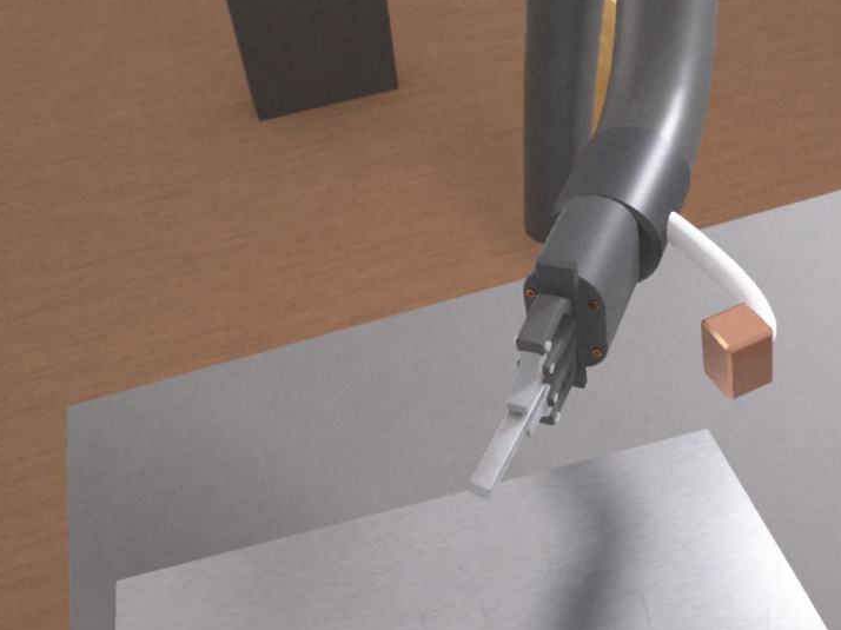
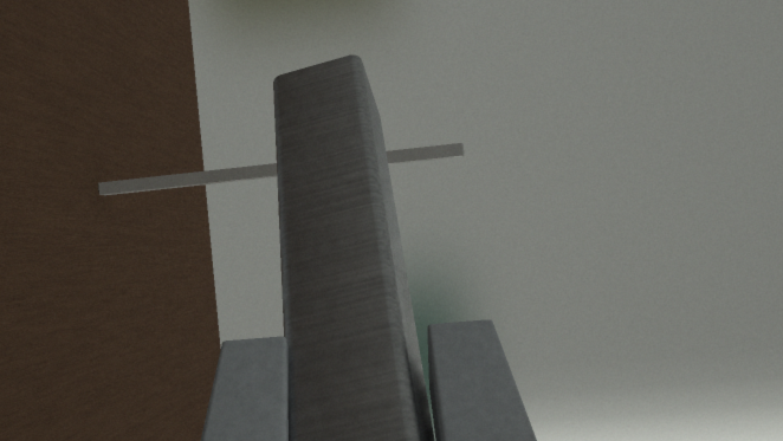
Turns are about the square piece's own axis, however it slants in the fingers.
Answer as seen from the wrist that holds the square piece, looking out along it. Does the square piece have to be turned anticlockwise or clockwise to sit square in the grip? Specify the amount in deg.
Clockwise, 11°
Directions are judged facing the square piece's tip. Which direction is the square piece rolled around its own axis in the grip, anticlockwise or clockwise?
Clockwise
